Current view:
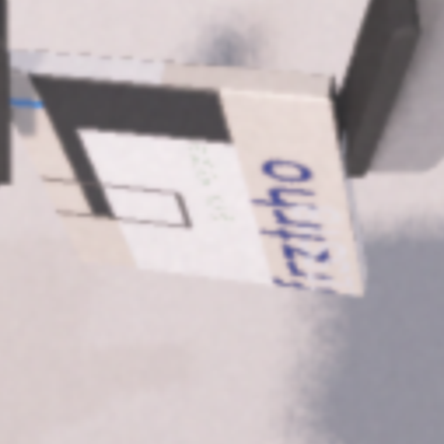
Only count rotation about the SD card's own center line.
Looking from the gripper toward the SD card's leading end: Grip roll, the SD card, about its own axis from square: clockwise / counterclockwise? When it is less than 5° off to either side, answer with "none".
Clockwise
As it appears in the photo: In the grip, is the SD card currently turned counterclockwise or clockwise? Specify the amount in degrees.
Clockwise, 15°
